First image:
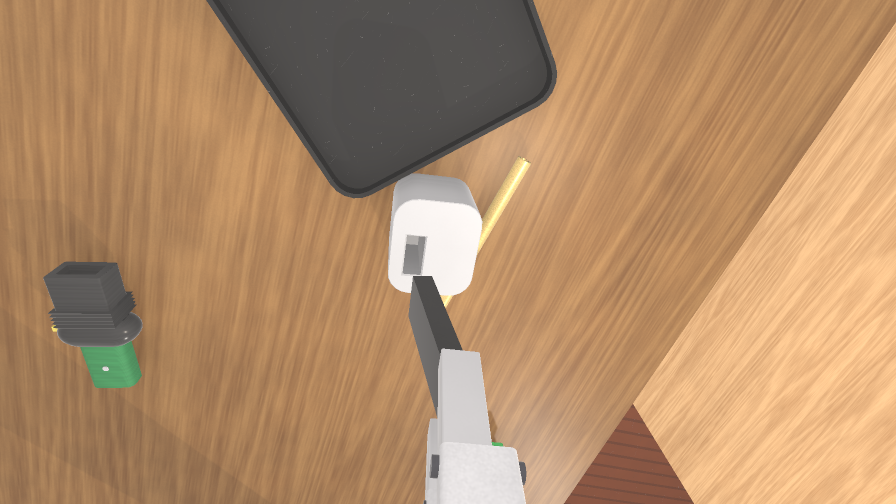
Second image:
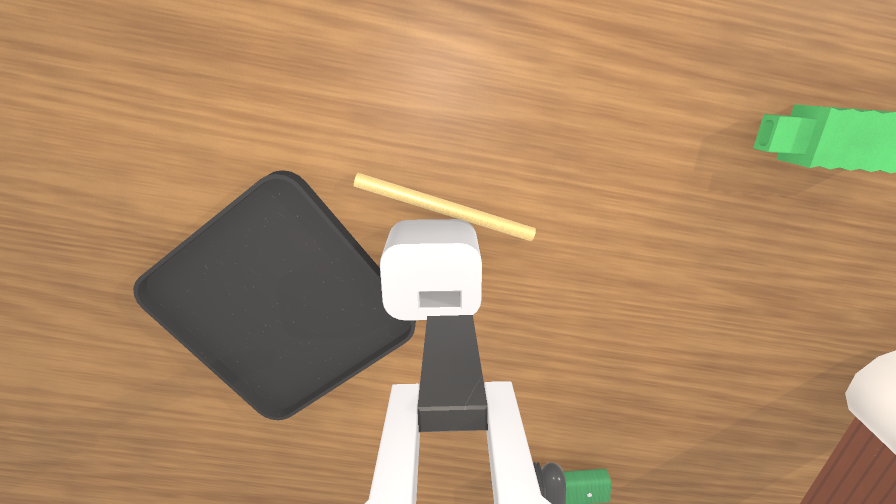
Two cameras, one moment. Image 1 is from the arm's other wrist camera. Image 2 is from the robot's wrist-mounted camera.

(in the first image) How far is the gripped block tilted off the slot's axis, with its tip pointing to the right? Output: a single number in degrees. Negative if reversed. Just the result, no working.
-8
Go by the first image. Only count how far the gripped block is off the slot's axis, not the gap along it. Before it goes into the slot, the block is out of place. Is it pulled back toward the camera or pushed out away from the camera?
Pushed out
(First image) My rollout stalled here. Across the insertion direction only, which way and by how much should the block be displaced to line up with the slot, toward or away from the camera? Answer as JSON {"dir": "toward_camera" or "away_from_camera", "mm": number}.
{"dir": "toward_camera", "mm": 5.5}
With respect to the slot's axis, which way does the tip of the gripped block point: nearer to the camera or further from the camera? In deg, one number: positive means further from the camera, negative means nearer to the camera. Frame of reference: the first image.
-1
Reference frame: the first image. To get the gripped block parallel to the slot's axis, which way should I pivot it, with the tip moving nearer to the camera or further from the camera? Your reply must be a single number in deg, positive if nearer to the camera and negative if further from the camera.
-1
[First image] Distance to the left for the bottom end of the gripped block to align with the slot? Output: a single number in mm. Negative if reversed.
1.4
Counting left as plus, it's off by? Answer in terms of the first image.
-1.4 mm
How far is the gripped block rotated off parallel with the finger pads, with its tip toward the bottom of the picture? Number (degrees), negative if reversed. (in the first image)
0
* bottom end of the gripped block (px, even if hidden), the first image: (419,295)
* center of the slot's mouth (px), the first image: (413,256)
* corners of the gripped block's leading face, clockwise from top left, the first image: (414,276), (429,276), (424,312), (409,313)
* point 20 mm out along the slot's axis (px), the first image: (415,275)
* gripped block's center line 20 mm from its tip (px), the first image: (428,320)
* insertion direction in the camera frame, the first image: [-0.10, -0.46, 0.88]
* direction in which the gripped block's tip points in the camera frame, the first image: [-0.24, -0.46, 0.85]
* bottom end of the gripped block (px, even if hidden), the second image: (450,323)
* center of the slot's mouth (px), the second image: (439,300)
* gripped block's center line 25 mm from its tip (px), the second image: (450,345)
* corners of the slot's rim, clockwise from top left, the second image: (418,292), (460,291), (460,307), (419,308)
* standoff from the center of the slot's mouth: 28.8 mm
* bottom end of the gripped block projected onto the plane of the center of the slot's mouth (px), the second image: (449,296)
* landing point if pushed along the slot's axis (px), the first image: (417,265)
